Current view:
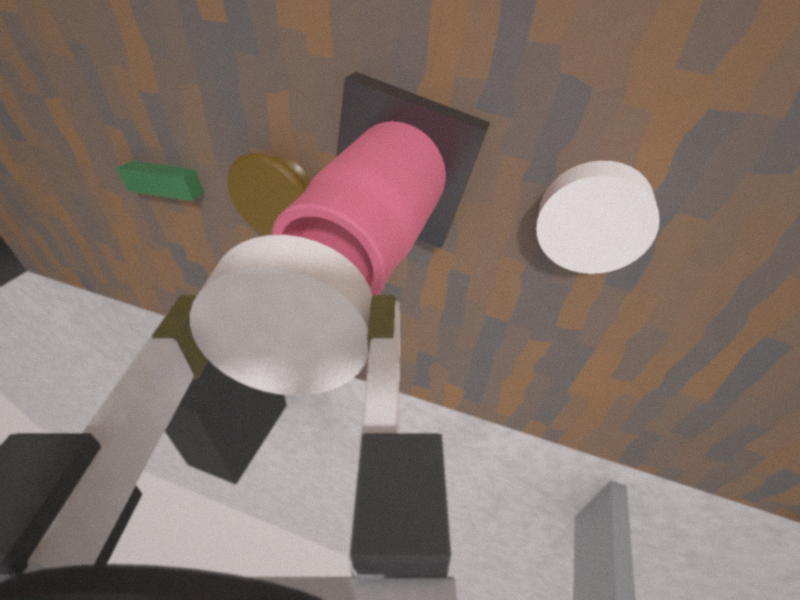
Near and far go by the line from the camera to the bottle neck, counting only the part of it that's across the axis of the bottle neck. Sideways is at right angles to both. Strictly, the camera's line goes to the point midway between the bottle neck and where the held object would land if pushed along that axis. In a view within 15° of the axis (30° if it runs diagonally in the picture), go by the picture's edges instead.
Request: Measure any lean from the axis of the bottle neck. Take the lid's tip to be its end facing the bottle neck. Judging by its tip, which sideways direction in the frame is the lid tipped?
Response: Left

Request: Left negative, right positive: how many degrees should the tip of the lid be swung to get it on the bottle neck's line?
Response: 13°

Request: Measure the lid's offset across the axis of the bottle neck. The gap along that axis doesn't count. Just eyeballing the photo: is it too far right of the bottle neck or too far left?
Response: It's too far right.

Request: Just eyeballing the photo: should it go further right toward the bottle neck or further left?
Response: It should go further left.

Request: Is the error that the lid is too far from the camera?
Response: No

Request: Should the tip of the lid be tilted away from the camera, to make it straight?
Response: No

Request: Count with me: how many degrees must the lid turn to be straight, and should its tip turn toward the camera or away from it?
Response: 14 degrees, toward the camera.
